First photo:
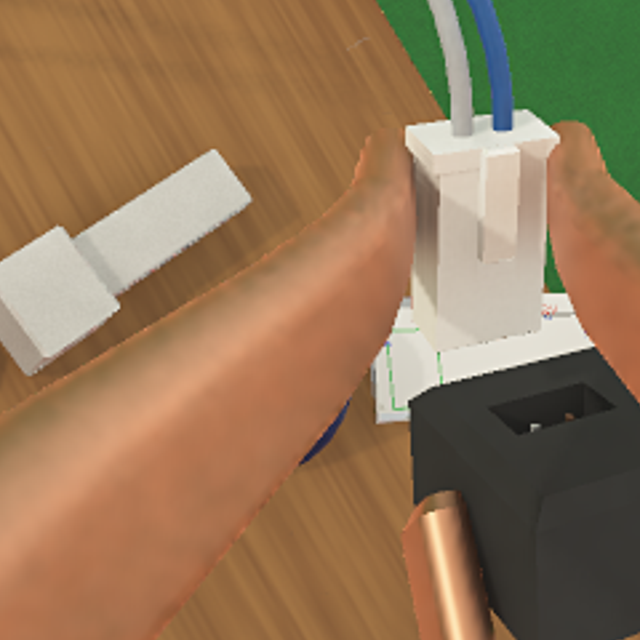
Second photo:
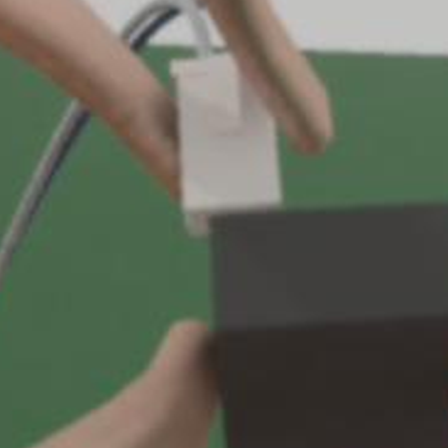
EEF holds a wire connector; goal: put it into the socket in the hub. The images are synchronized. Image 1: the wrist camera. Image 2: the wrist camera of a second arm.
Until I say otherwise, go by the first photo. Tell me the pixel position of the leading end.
(475, 326)
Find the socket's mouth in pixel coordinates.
(552, 407)
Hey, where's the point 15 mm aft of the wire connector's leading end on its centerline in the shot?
(480, 193)
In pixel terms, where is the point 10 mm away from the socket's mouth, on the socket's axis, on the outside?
(549, 319)
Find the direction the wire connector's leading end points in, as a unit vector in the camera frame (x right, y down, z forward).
[-0.04, 0.94, 0.35]
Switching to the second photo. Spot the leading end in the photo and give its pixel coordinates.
(234, 220)
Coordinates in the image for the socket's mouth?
(312, 291)
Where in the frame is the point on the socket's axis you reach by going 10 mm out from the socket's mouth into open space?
(305, 224)
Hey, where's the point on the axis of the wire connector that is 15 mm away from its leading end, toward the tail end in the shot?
(227, 117)
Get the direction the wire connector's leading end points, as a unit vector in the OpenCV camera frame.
[0.11, 0.90, -0.43]
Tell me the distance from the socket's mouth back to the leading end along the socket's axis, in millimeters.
11
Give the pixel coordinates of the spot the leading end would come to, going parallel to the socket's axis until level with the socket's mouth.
(238, 294)
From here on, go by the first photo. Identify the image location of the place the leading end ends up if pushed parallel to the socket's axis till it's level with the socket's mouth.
(480, 428)
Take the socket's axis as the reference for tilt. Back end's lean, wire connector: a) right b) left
a
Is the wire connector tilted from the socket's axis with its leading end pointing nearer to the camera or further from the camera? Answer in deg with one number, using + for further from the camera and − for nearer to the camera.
+9
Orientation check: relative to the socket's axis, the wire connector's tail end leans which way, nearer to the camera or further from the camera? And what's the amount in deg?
9° nearer
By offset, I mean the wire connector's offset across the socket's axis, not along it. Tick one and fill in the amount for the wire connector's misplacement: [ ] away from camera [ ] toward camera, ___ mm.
Toward camera, 4 mm
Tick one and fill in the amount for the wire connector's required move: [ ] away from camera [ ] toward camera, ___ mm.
Away from camera, 4 mm
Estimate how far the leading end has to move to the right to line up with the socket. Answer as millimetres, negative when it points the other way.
+8
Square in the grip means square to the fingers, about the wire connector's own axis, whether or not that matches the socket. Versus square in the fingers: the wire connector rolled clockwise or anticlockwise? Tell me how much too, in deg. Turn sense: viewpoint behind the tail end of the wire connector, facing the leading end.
23° anticlockwise
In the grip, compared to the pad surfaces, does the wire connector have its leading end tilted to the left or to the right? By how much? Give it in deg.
4° left
